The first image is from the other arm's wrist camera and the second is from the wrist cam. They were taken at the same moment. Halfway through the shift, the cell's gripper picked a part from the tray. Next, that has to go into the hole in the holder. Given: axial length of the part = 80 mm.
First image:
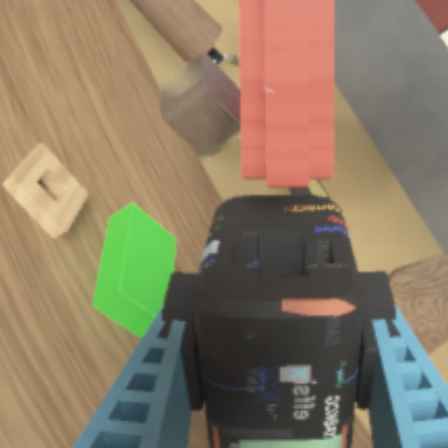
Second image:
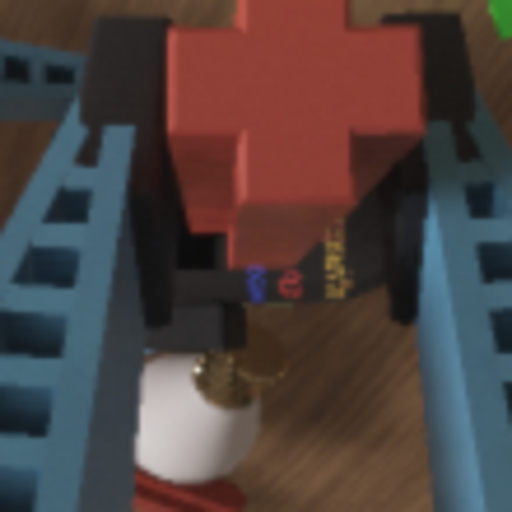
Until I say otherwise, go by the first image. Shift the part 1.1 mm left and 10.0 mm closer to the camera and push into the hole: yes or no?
No. Tilt the part's back end 2° closer to the camera, pivoting on its leading end. Then make that move, and slide it straight in.
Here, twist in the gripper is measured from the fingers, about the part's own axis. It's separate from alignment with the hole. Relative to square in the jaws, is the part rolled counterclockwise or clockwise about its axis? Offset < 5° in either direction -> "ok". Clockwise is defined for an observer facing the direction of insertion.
ok
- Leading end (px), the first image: (287, 173)
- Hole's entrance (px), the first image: (281, 252)
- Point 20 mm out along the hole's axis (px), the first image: (281, 145)
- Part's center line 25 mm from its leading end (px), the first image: (286, 40)
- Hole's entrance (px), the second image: (182, 204)
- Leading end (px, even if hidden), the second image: (259, 204)
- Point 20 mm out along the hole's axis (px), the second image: (171, 188)
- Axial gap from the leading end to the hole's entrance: 11.3 mm
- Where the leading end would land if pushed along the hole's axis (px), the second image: (259, 212)
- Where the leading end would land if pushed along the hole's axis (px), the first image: (287, 227)
